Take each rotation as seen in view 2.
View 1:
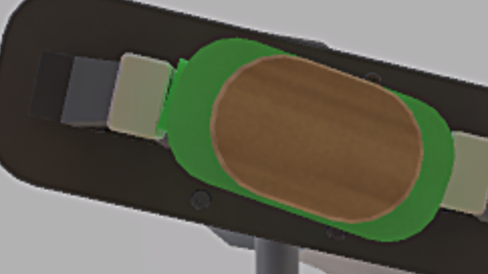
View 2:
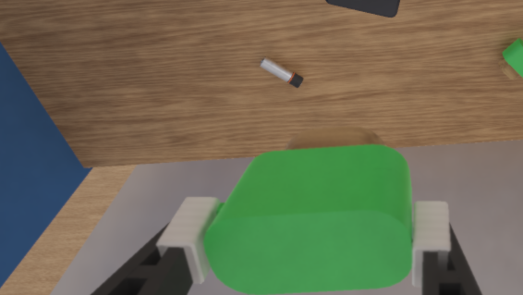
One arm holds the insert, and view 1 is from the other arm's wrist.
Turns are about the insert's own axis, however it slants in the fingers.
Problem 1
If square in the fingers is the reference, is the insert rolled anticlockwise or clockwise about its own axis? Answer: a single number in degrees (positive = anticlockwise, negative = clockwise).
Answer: 6
